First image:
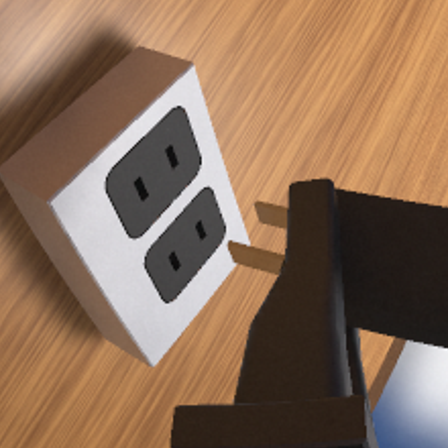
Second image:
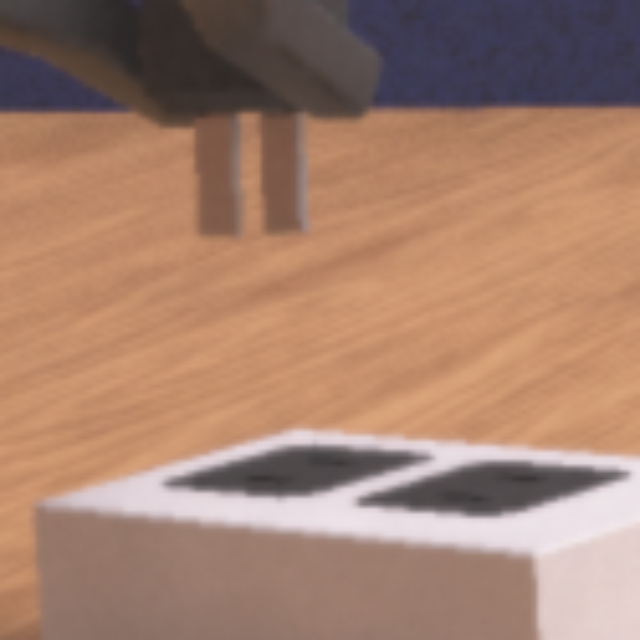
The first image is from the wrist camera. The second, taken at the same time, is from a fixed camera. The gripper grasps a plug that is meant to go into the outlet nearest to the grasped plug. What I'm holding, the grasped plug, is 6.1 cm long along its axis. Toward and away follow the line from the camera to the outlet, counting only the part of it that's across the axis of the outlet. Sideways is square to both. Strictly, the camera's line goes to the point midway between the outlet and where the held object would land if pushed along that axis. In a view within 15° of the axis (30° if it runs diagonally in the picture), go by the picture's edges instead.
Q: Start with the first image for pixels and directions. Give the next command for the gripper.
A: Tilt the plug's tail end 7 degrees down in the image, pivoting on its tip. Shift the plug 4.6 mm up in the image and 3.1 mm away from the camera. Then push it straight in.

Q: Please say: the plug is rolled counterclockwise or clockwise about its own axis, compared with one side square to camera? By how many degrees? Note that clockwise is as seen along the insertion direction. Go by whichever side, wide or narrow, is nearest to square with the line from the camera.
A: Clockwise, 35 degrees
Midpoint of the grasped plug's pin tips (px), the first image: (244,230)
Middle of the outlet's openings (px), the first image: (156,173)
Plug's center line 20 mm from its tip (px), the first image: (324,250)
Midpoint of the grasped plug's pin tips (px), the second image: (253,235)
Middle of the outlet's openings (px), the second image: (297,470)
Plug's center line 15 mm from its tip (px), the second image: (249,117)
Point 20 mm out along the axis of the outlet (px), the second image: (288,317)
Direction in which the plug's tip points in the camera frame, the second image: [0.04, 1.00, 0.06]
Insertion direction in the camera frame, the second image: [0.06, 0.98, 0.18]
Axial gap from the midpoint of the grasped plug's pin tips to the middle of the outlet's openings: 31.3 mm
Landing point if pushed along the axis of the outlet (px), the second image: (268,477)
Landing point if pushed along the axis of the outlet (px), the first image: (142,186)
